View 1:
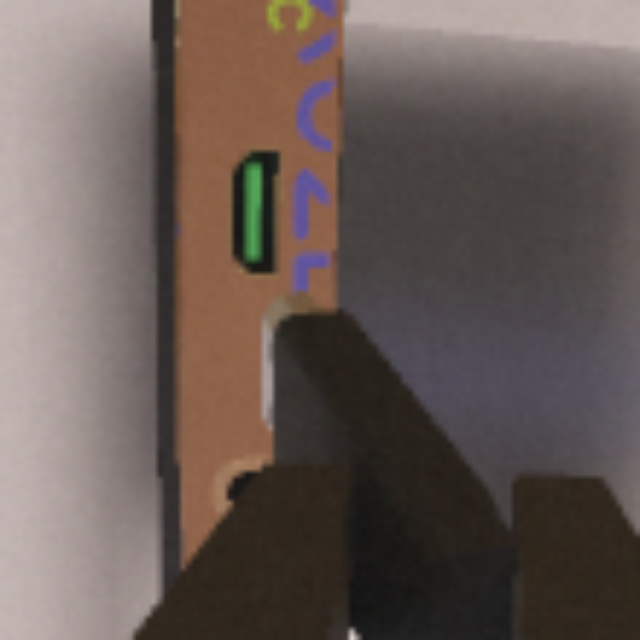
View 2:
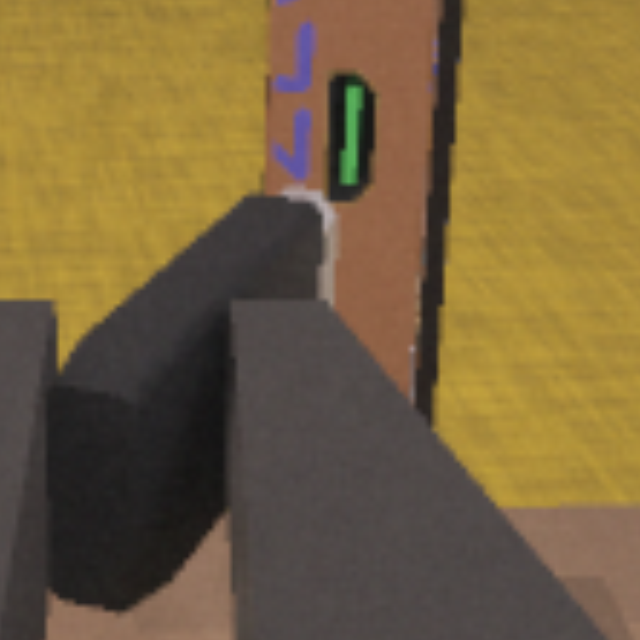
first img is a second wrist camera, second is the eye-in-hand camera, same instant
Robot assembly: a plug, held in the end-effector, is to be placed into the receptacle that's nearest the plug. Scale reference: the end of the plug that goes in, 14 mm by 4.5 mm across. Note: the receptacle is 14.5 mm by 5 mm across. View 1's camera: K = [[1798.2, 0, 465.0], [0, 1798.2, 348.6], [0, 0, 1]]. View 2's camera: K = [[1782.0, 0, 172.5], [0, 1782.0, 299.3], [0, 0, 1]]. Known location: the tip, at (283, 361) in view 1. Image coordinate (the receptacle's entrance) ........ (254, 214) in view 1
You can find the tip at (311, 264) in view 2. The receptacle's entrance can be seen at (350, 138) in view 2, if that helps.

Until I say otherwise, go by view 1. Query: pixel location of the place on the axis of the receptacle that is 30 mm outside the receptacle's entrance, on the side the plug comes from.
(274, 321)
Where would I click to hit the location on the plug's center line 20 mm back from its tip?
(349, 461)
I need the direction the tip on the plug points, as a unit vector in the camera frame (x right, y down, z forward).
[-0.36, -0.41, 0.84]
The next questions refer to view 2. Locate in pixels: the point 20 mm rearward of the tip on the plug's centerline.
(235, 345)
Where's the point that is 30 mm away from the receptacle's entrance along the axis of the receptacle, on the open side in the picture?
(323, 229)
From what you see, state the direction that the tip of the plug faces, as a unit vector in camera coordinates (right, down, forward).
[0.37, -0.34, 0.87]
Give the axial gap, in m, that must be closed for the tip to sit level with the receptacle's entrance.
0.039 m
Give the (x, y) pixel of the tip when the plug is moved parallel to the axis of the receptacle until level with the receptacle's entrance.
(349, 138)
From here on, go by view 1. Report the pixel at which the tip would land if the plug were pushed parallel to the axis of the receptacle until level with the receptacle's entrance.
(256, 214)
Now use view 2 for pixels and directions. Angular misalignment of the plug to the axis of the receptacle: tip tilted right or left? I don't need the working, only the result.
Right
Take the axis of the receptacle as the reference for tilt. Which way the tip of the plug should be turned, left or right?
It should be turned to the left.
